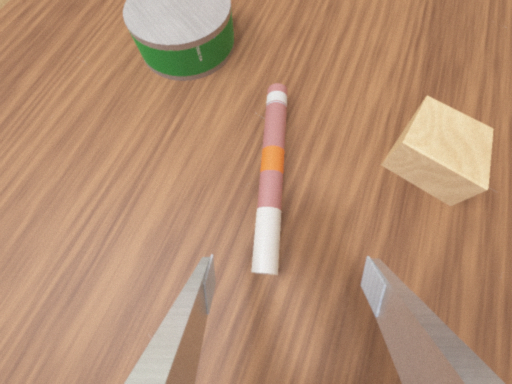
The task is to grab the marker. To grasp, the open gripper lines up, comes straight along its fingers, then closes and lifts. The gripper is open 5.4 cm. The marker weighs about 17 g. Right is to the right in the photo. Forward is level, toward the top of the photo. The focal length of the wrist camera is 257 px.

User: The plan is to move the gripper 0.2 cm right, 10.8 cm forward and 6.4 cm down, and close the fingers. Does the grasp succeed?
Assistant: Yes.

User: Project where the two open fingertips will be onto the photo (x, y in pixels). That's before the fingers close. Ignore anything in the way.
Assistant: (239, 125) and (312, 125)
